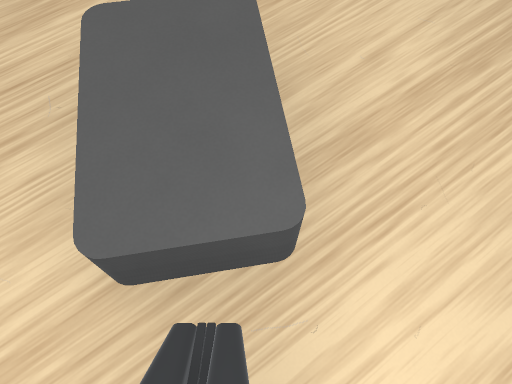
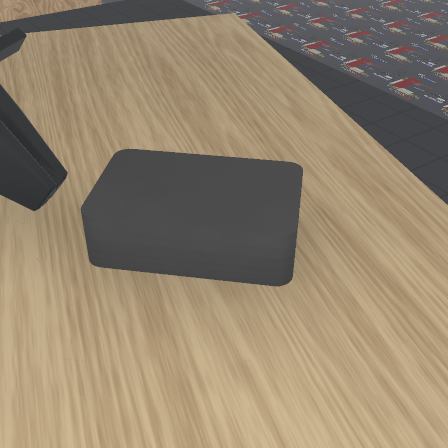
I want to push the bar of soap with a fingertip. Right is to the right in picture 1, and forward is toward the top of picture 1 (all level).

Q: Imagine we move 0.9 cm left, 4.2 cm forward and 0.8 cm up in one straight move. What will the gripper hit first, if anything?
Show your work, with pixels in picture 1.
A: Path of the gripper's tip: [208, 350] to [178, 166]
Height above the table: 1.5 cm to 2.2 cm
After 1.7 cm, a finger hits the bar of soap at [167, 246].
Answer: The bar of soap

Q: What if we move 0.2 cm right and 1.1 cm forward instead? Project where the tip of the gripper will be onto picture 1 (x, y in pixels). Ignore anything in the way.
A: [218, 298]
